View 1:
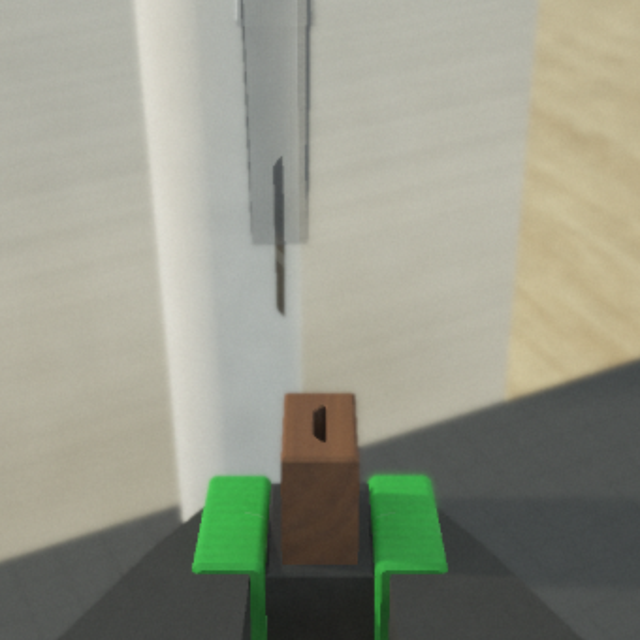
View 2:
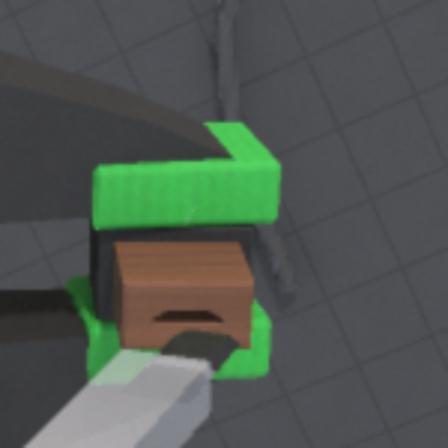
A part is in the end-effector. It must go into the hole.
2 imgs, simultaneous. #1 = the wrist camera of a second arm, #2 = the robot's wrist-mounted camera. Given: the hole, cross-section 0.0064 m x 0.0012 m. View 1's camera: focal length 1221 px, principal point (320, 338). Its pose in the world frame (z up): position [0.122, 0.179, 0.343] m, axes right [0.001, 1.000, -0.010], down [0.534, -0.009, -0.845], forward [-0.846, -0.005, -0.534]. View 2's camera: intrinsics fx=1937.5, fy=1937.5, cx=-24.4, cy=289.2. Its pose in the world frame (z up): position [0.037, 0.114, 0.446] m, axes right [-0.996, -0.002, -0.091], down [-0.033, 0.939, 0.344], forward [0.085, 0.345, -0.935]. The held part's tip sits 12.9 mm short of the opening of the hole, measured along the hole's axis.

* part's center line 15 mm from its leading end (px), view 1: (278, 166)
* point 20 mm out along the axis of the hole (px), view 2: (214, 406)
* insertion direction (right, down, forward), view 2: [-0.01, -0.35, 0.93]
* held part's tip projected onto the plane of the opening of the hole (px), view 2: (190, 282)
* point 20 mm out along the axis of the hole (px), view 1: (319, 215)
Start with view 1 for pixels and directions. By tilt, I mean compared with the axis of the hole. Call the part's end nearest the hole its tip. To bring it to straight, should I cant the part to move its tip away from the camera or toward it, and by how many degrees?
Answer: Tip toward the camera, 26°
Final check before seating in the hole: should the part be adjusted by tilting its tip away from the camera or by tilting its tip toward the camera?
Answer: It should be adjusted by tilting its tip 26° toward the camera.
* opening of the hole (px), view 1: (319, 422)
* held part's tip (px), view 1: (280, 292)
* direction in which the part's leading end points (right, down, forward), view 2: [0.43, -0.33, 0.84]
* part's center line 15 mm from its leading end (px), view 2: (146, 402)
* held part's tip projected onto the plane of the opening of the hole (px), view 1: (282, 421)
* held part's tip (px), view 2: (207, 335)
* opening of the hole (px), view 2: (187, 317)
